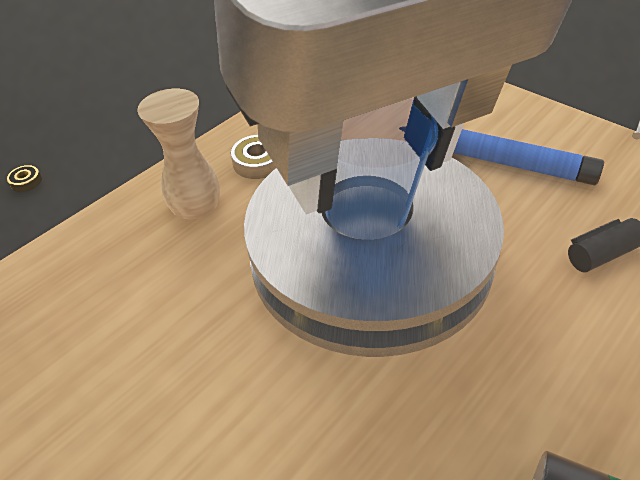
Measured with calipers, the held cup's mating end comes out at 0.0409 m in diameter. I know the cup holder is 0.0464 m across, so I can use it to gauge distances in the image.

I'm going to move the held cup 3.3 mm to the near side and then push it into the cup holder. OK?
Not yet. That move goes the wrong way. Swing the held cup's top 2° left, pivoting on its bottom. Move the held cup 3.3 mm to the far side. Then push it straight in.
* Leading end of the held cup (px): (366, 208)
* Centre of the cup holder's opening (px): (366, 205)
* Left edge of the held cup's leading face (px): (325, 206)
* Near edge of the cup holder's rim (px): (366, 239)
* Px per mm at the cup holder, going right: 2.0
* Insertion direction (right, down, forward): [0.04, 0.69, 0.73]
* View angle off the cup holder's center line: 47°
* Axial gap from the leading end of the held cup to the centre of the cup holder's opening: 1.2 mm
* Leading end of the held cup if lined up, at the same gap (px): (366, 204)
